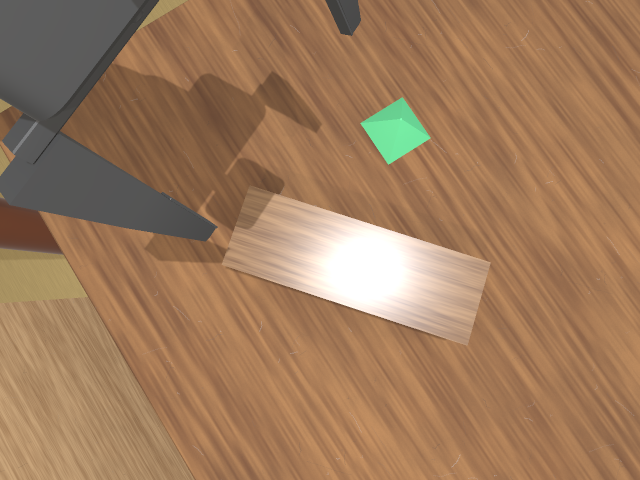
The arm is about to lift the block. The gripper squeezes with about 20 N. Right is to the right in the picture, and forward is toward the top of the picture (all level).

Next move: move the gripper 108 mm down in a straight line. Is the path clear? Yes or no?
No
